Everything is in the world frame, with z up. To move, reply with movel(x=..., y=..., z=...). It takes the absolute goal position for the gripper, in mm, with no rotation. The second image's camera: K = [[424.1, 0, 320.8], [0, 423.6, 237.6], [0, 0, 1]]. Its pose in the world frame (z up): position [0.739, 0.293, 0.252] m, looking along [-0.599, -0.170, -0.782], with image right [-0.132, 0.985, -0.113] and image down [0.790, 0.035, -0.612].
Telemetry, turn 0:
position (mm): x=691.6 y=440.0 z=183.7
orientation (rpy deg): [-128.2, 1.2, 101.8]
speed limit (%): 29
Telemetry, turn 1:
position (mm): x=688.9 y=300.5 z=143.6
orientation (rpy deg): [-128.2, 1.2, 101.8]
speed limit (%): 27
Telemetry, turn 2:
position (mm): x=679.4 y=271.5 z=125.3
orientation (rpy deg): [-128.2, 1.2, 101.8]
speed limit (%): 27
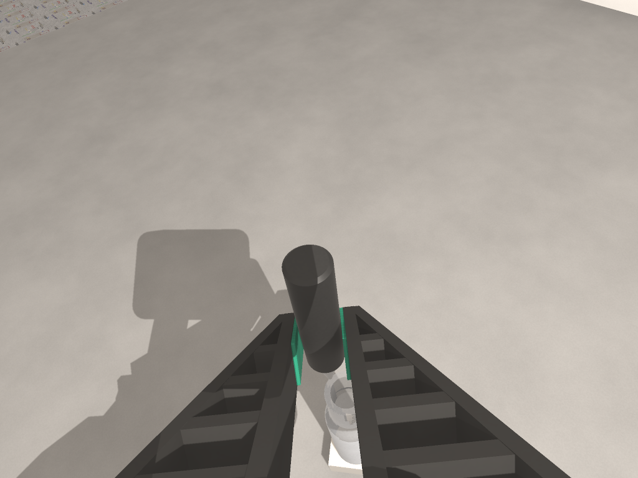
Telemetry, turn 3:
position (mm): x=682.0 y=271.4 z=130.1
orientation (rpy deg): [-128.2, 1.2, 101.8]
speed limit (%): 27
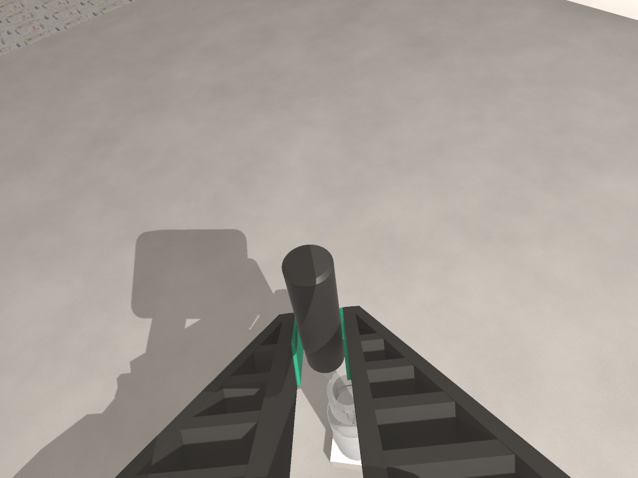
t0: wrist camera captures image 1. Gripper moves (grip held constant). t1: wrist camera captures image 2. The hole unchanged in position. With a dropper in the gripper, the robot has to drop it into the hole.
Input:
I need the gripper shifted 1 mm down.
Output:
movel(x=682.0, y=271.4, z=129.1)
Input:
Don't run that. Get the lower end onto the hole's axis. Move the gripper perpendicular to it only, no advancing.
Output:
movel(x=682.6, y=277.3, z=130.1)
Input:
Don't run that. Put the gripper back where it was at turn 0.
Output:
movel(x=691.6, y=440.0, z=183.7)
